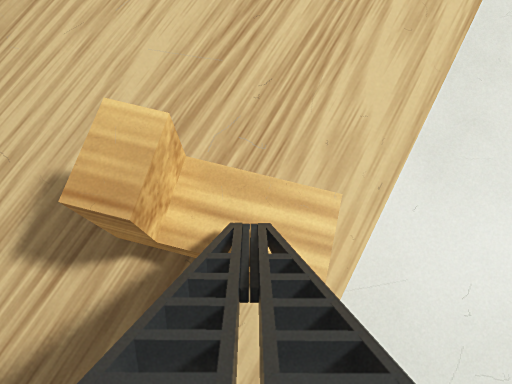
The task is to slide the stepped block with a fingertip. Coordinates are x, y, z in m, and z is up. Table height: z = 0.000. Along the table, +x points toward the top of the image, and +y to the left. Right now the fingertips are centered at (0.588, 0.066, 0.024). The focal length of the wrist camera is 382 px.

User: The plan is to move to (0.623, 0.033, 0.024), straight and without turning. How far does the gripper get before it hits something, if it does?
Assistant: All the way
